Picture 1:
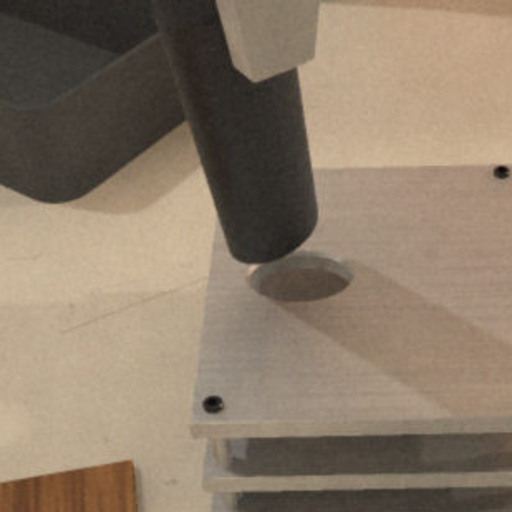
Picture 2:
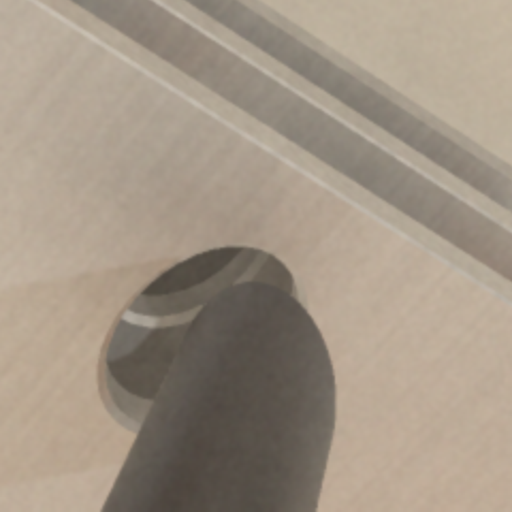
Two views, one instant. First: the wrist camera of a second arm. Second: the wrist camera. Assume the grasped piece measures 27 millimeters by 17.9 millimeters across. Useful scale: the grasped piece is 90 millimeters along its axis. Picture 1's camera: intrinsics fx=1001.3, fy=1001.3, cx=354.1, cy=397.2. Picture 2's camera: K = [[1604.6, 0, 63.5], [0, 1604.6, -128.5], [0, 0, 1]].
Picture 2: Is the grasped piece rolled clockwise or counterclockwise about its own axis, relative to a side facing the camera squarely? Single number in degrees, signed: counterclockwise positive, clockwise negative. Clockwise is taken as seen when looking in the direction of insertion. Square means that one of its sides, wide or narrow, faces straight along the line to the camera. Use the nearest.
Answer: 15
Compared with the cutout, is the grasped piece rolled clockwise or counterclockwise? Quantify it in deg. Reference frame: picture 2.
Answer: 35° counterclockwise
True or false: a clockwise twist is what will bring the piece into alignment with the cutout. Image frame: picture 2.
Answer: True
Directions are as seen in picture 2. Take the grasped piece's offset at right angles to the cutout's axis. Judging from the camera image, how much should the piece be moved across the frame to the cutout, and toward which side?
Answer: 5.3 mm toward the left
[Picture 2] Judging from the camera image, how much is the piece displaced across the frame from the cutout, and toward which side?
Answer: 5.3 mm toward the right
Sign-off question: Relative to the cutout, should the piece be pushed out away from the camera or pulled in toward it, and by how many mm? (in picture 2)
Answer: Out away from the camera, 3.5 mm
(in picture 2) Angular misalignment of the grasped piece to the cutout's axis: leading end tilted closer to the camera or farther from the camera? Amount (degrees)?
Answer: 15° farther
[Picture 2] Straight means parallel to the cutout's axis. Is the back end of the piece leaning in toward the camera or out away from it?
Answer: toward
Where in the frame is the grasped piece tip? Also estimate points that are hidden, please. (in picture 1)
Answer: (273, 231)
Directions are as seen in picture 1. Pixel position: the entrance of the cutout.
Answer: (300, 275)
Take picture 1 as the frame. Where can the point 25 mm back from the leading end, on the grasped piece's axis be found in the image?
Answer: (261, 178)
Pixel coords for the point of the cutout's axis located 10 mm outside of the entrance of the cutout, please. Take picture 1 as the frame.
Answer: (297, 247)
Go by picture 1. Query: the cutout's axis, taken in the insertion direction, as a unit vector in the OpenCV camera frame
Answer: [0.02, 0.67, 0.75]
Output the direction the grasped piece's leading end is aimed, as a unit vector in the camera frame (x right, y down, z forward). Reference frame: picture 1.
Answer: [0.05, 0.37, 0.93]
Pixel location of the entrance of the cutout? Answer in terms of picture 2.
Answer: (201, 343)
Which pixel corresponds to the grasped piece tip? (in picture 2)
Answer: (255, 394)
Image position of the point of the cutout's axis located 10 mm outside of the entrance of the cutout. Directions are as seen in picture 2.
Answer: (208, 398)
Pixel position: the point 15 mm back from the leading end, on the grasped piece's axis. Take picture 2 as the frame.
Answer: (233, 459)
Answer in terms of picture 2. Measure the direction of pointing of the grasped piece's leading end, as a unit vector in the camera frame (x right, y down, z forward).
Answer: [0.26, -0.12, 0.96]
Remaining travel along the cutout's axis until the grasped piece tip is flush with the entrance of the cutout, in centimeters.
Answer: 1.47 cm
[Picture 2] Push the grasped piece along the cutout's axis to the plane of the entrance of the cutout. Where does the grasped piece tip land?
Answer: (242, 314)
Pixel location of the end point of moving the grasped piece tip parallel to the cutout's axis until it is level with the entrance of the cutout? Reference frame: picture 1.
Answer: (278, 272)
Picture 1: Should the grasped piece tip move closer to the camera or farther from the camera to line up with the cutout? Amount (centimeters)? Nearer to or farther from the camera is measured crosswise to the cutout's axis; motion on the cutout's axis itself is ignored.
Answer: 0.20 cm closer
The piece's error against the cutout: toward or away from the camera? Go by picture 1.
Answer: Away
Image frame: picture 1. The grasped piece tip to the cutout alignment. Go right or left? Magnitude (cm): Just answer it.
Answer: 0.60 cm right
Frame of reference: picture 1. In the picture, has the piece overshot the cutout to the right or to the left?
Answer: It has overshot to the left.
